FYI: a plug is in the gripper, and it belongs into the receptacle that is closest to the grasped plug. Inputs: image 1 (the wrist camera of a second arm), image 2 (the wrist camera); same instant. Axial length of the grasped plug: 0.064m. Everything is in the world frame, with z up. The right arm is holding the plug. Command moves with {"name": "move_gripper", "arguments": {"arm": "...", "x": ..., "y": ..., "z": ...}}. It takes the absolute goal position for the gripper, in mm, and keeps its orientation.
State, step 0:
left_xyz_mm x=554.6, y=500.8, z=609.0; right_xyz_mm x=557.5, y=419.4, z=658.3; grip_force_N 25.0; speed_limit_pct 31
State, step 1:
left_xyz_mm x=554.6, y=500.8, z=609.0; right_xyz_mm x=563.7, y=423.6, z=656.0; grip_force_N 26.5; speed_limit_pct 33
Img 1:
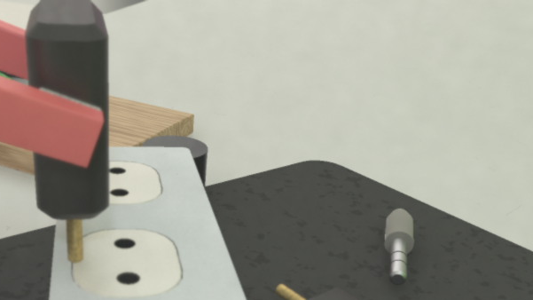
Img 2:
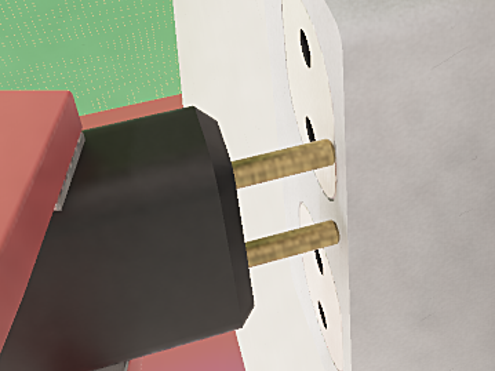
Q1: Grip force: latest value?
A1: 26.5 N
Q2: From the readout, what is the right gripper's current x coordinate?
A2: 563.7 mm
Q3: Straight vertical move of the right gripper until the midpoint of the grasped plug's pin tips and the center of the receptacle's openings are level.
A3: {"name": "move_gripper", "arguments": {"arm": "right", "x": 563.7, "y": 423.6, "z": 655.9}}
